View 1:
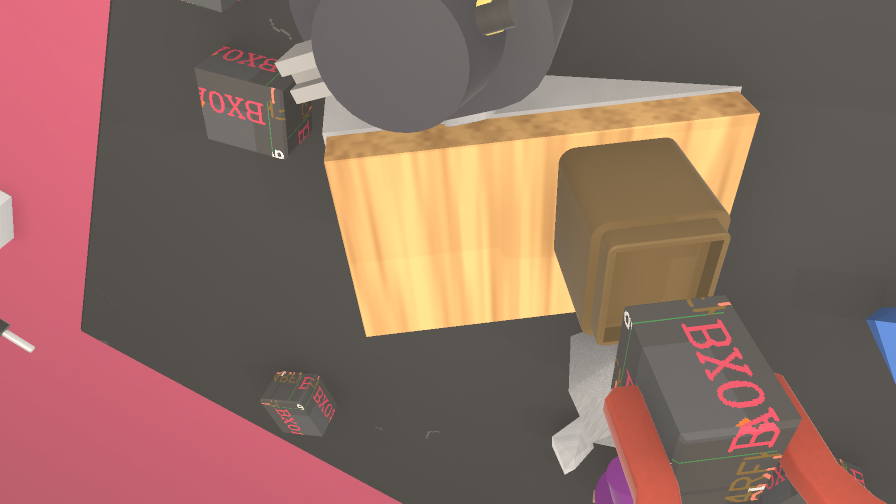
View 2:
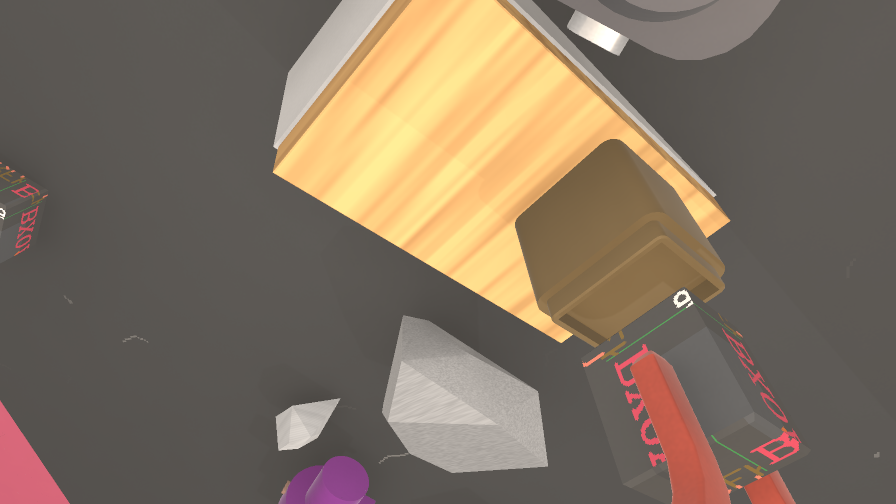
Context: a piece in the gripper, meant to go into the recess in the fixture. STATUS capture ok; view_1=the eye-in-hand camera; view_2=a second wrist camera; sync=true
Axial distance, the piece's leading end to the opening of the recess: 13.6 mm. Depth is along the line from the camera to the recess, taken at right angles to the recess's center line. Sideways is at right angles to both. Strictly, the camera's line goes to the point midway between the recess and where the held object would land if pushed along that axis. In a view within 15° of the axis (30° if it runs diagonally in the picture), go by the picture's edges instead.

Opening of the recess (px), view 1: (659, 294)
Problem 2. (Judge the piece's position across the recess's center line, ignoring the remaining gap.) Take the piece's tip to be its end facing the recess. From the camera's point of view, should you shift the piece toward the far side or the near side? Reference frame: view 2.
The far side
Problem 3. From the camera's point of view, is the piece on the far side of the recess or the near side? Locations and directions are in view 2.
The near side
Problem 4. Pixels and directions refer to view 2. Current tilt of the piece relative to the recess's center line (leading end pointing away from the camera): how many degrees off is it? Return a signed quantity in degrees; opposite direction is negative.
0.0
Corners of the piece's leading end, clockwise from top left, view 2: (585, 354), (681, 288), (729, 325), (636, 384)
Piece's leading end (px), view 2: (657, 340)
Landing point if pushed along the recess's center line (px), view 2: (633, 289)
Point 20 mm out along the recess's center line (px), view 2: (674, 382)
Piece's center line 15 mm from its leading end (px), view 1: (695, 409)
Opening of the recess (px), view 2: (638, 304)
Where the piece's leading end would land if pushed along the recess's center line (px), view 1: (638, 290)
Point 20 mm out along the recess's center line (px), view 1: (699, 372)
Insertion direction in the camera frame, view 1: [-0.09, -0.65, 0.75]
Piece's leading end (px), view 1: (662, 341)
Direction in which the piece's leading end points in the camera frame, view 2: [-0.09, -0.65, 0.75]
